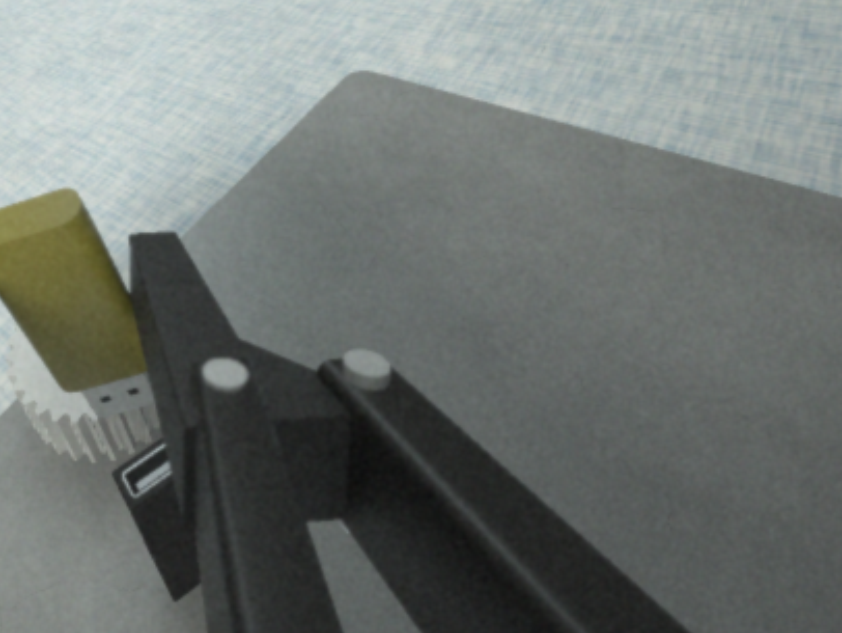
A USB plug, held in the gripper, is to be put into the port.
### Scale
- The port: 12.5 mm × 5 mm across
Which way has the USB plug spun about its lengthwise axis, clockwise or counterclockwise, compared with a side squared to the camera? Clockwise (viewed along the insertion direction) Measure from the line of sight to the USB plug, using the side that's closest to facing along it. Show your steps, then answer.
Across its bottom, its midline runs from [97, 407] to [157, 391]
Square to the camera, that would run from [100, 418] to [153, 380]
So it's rolled about 21° clockwise
So: Clockwise
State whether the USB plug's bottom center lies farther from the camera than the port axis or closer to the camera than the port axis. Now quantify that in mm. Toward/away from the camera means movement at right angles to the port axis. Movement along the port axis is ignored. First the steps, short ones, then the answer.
Bottom at [127, 399], port at [153, 468]
Gap along the axis ≈ 31.1 mm
Pushed straight in, it lands at [160, 481]
Its miss has a component of 14.9 px closer to the camera
Scale that way ≈ 4.88 px/mm
Offset = 14.9 / 4.88 = 3.1 mm
So: 3.1 mm closer
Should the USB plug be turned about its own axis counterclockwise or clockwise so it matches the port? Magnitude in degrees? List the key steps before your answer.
Across its bottom, its midline runs from [97, 407] to [157, 391]
Matched to the port, that would run from [100, 418] to [153, 380]
So it's rolled about 22° clockwise
So: 22 degrees counterclockwise
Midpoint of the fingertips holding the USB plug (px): [60, 272]
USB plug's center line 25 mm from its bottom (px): [82, 323]
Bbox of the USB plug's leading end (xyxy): [96, 379, 159, 419]
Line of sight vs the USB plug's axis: 32 degrees
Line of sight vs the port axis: 28 degrees
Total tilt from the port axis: 5 degrees
